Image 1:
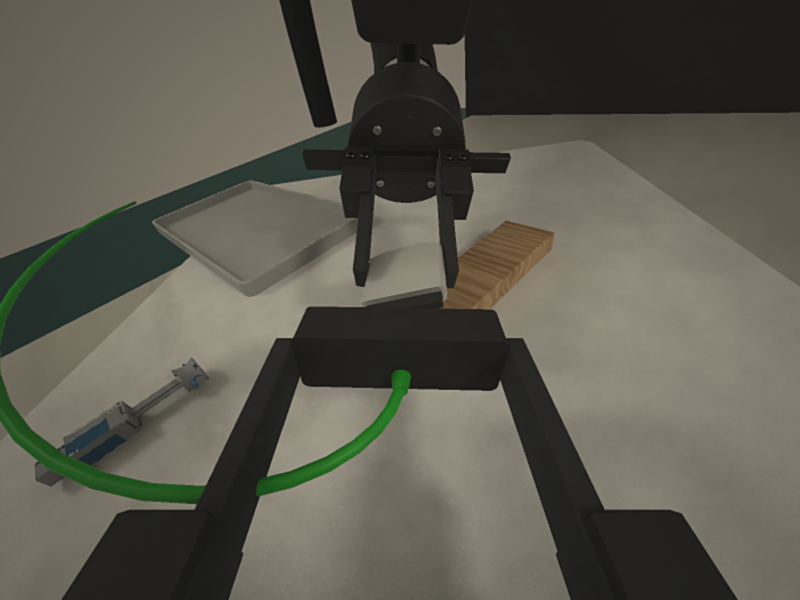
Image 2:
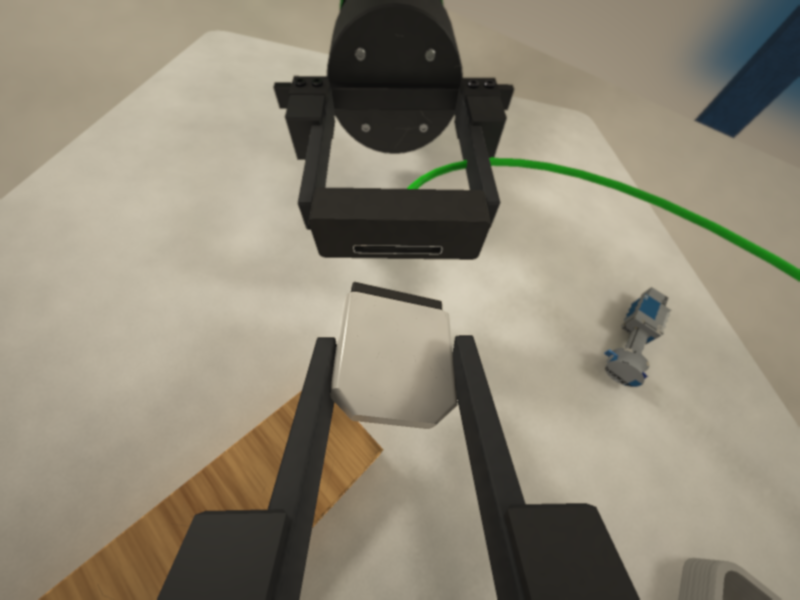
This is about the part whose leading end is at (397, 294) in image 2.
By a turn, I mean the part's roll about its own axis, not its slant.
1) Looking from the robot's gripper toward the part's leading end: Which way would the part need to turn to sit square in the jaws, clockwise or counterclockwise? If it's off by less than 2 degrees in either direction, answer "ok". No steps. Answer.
Counterclockwise
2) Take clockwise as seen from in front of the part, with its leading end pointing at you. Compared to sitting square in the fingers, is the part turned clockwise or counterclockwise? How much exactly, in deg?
Counterclockwise, 18 degrees
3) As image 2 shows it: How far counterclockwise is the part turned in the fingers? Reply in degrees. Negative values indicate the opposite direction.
-18
